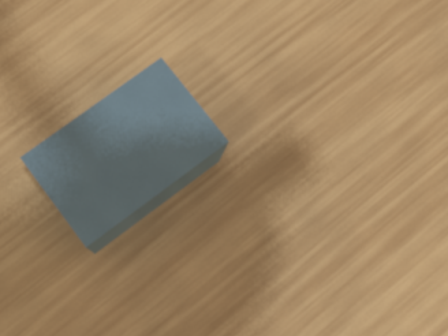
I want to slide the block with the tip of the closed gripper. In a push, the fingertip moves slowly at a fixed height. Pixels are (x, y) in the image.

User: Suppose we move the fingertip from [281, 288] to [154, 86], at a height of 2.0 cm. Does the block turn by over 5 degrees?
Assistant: Yes
